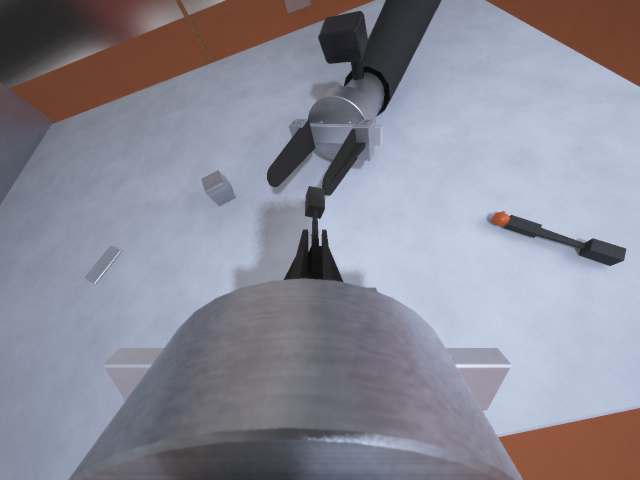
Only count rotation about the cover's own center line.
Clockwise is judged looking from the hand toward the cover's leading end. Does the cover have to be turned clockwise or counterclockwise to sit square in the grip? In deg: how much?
16.2° counterclockwise
